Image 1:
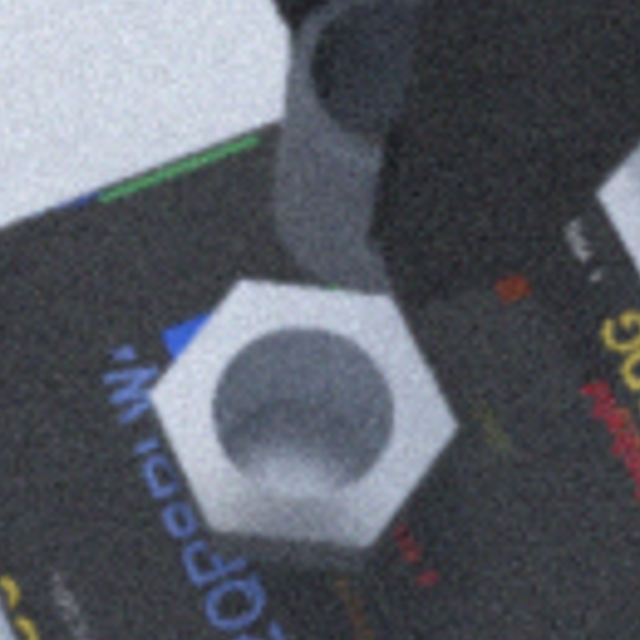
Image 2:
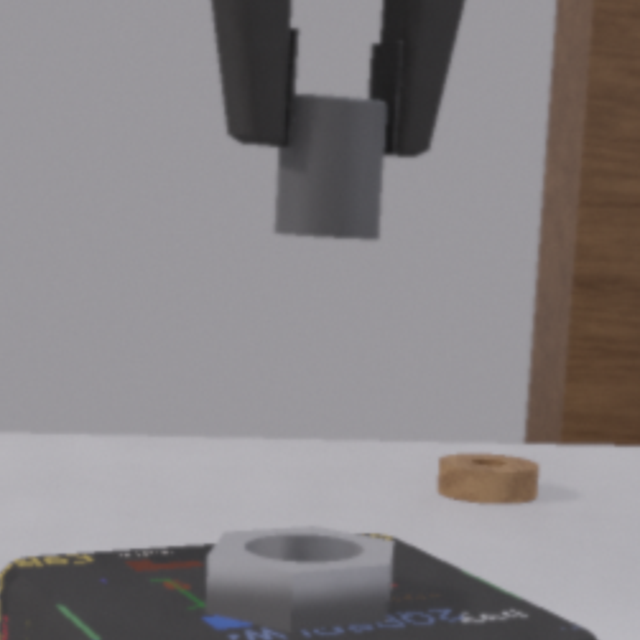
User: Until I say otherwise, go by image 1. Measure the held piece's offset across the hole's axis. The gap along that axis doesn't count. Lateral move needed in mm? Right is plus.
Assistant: -3.5 mm
